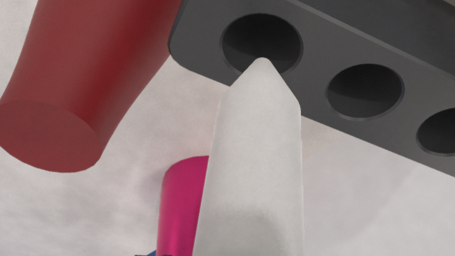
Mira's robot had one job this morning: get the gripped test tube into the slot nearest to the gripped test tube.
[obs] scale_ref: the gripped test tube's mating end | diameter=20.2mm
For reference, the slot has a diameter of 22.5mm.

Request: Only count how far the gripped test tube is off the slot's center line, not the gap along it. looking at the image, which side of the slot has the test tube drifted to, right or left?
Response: right
